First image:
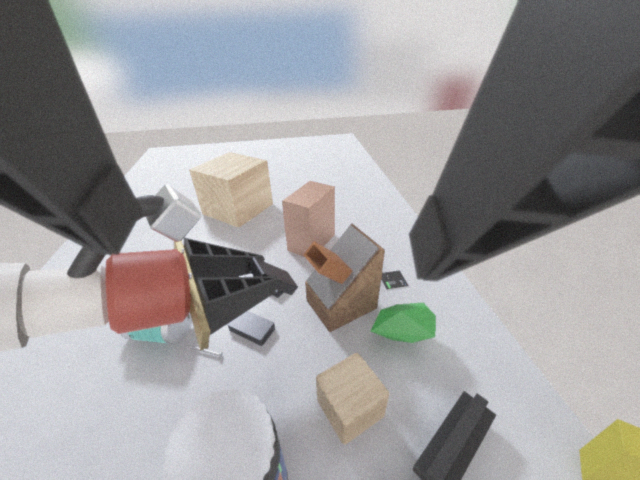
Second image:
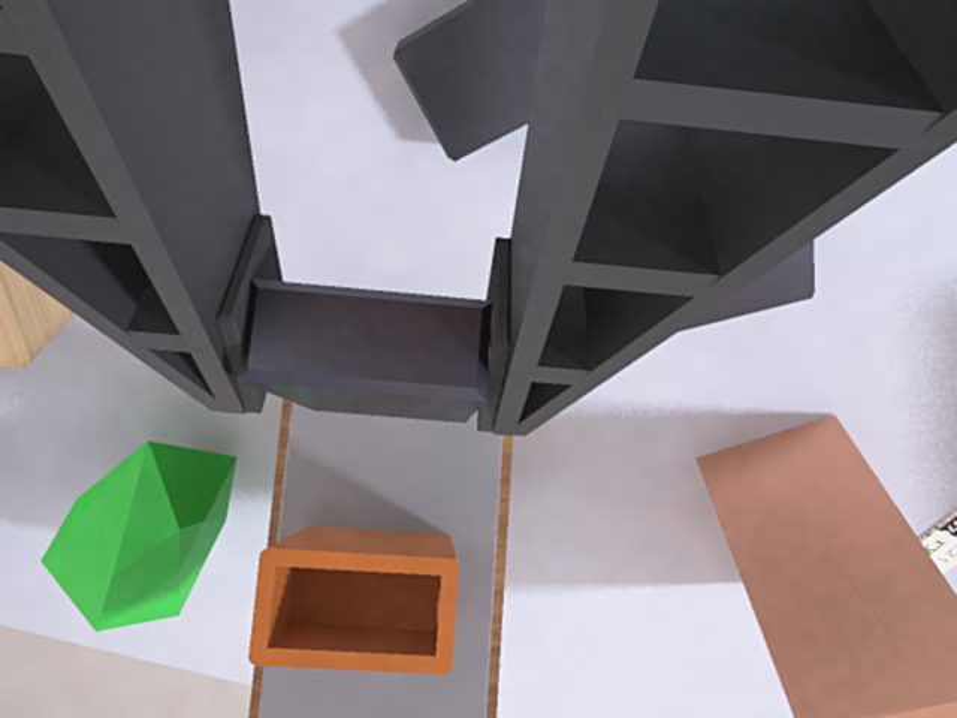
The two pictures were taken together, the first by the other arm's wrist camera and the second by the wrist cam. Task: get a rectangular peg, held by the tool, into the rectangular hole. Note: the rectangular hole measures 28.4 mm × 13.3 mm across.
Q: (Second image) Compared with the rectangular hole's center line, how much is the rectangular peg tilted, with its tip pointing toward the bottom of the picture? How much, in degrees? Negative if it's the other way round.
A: 0
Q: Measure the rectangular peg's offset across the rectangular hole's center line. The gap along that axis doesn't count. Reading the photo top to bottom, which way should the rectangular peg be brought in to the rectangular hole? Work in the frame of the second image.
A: Toward the bottom
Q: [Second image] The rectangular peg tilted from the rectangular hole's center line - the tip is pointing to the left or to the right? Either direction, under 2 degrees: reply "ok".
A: ok
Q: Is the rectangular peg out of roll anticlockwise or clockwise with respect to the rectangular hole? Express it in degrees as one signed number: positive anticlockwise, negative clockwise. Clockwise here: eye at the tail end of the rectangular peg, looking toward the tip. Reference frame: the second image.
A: -1
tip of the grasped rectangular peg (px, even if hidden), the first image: (290, 283)
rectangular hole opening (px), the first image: (316, 256)
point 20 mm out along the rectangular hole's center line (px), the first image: (303, 249)
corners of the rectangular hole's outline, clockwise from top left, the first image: (313, 244), (327, 259), (319, 269), (305, 254)
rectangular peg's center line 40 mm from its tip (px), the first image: (261, 271)
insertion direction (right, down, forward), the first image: [0.62, 0.37, 0.70]
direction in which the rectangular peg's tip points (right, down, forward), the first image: [0.62, 0.37, 0.70]
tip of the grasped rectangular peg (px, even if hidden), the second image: (393, 385)
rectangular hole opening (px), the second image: (355, 611)
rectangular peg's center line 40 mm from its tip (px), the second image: (373, 349)
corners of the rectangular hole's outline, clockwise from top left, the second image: (275, 565), (441, 575), (435, 656), (266, 648)
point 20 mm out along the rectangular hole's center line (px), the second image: (339, 642)
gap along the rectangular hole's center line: 2 mm
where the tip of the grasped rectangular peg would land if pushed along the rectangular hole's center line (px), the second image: (394, 387)
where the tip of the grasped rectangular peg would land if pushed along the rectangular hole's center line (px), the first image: (291, 284)
